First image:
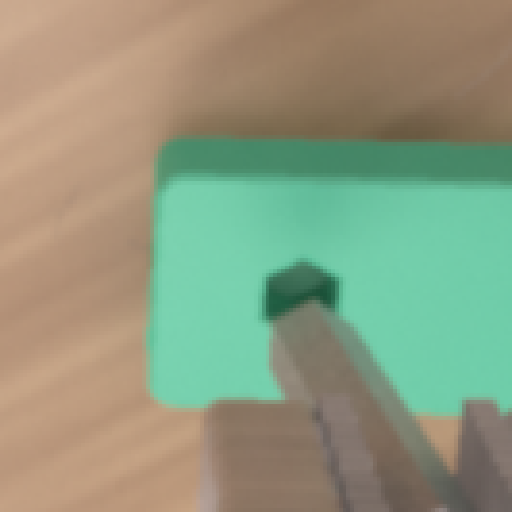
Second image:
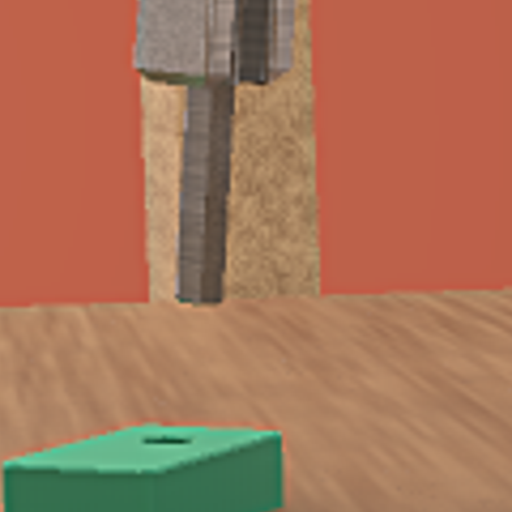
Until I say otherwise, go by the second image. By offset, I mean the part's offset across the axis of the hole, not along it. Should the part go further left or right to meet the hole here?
left

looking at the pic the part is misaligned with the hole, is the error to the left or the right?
to the right

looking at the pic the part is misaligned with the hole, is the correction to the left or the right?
to the left

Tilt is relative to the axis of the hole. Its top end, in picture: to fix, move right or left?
left

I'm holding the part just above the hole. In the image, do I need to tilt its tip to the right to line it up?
Yes

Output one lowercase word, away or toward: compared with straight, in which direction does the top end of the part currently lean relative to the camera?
toward

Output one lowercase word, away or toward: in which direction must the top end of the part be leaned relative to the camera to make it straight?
away

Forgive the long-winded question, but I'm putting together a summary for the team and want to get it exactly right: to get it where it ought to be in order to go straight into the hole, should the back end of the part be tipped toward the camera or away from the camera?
Away

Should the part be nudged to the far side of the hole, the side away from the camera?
Yes

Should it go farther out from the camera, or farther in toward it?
Farther out from the camera, 1.1 mm.

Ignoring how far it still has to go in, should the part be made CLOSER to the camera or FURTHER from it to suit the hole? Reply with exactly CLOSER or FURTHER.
FURTHER
